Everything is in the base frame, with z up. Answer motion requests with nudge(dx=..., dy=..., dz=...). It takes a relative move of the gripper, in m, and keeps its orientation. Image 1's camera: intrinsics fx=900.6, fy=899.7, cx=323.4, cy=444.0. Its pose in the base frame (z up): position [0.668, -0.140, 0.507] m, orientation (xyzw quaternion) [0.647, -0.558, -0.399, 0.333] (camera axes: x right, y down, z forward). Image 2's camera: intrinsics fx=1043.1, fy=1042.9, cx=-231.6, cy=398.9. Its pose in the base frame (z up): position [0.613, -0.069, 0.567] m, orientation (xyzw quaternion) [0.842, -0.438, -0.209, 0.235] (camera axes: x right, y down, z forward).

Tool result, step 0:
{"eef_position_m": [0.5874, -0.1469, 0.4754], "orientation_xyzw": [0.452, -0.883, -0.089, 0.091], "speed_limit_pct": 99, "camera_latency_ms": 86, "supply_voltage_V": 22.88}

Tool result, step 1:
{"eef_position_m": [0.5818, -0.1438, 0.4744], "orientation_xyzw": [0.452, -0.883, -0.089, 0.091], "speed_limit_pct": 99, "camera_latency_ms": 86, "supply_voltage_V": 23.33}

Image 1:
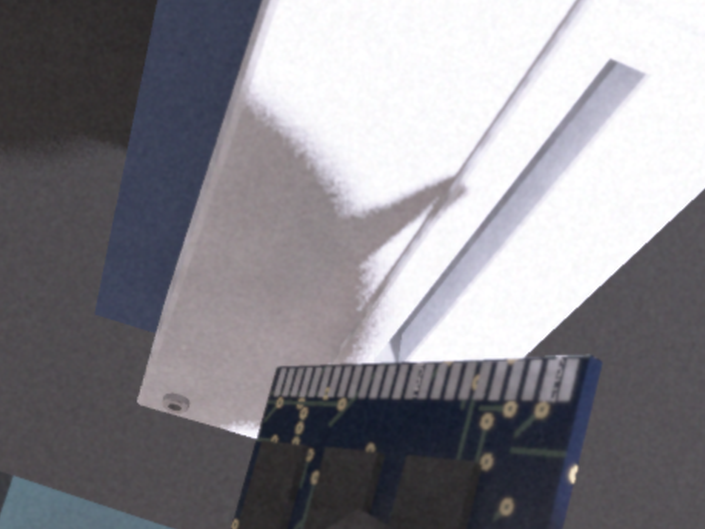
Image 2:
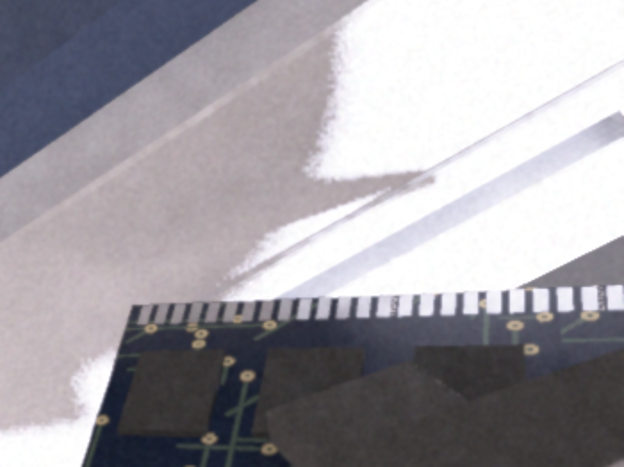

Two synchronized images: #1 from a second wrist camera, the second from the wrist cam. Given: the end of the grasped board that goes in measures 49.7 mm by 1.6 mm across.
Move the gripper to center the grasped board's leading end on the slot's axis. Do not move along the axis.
nudge(dx=0.0046, dy=-0.0059, dz=0.0000)
